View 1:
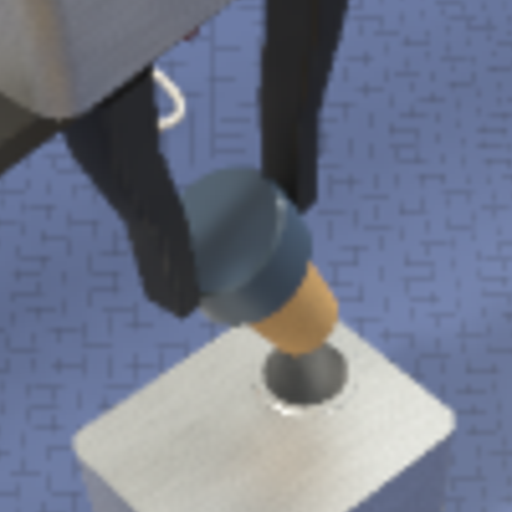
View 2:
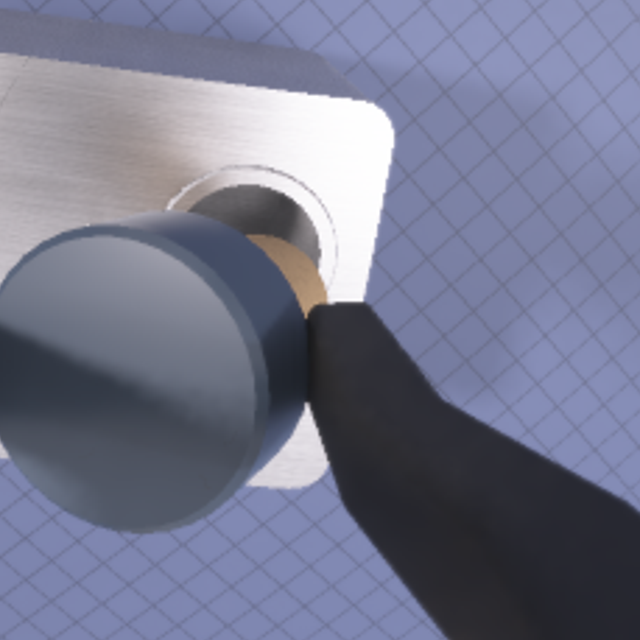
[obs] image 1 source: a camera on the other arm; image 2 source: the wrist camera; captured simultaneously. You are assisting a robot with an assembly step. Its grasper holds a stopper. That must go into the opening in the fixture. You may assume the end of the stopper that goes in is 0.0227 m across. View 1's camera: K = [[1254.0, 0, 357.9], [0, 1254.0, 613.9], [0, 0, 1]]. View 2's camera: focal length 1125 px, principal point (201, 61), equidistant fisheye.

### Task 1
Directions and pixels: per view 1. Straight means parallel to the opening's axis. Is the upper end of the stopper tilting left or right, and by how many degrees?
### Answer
Left, 24 degrees
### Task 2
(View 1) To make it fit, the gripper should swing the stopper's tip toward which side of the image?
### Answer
Left
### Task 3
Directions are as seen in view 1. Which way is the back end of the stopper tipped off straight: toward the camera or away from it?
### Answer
The back end is tipped toward the camera.
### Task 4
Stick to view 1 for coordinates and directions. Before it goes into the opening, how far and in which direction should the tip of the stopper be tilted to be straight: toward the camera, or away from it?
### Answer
13° toward the camera
